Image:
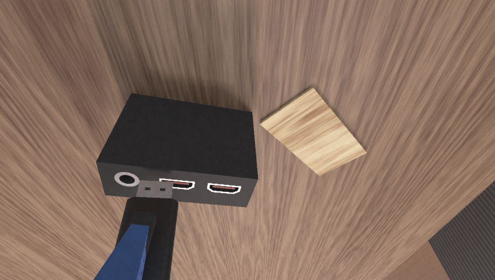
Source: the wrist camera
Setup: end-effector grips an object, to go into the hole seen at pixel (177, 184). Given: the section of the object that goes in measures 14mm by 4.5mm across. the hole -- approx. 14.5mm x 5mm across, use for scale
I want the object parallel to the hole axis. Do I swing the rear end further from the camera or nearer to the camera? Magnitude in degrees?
5 degrees nearer
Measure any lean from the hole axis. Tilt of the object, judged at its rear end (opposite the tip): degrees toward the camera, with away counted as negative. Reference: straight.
-5°
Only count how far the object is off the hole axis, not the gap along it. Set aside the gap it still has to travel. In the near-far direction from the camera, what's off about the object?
It's too near the camera.
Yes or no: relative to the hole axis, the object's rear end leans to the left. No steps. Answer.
no
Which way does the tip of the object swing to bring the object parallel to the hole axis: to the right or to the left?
right
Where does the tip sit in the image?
(156, 183)
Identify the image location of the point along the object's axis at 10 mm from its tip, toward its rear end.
(153, 203)
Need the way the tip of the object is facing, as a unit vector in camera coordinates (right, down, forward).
[-0.07, -0.77, 0.64]
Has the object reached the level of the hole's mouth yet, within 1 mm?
no
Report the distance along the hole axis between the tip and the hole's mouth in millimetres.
4.5 mm
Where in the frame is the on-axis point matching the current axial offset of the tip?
(175, 192)
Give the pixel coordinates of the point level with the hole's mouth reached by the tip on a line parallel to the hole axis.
(159, 175)
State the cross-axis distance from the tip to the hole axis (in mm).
10.1
